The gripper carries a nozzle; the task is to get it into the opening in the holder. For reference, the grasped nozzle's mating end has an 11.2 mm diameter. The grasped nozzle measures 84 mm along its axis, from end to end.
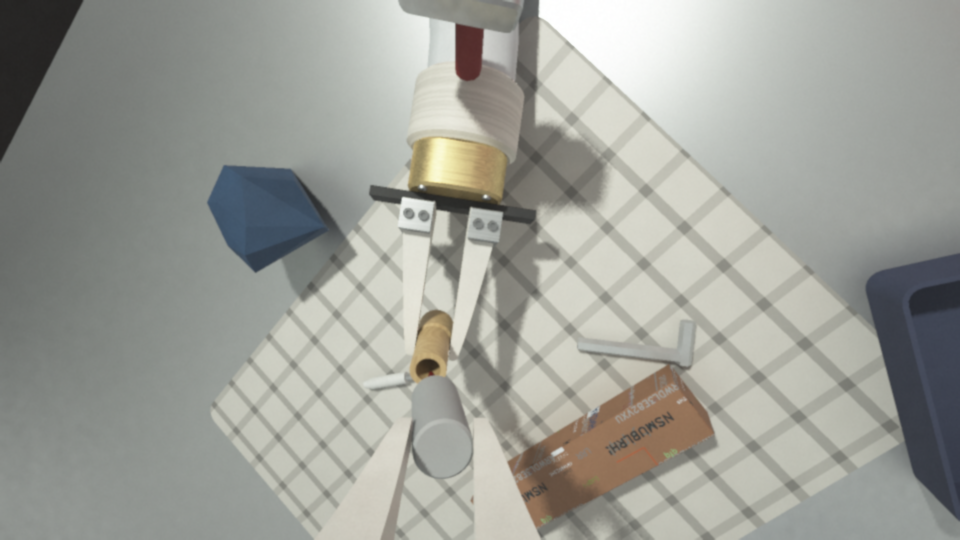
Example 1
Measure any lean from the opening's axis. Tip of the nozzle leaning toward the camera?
No

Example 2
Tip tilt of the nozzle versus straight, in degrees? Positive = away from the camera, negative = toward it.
+11°

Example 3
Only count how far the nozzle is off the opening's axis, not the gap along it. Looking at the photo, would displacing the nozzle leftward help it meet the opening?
Yes

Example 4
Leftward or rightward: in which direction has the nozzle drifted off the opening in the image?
Rightward

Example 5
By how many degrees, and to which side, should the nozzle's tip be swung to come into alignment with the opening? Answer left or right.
5 degrees, right

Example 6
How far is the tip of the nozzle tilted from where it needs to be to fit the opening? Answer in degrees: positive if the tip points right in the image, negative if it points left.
-5°
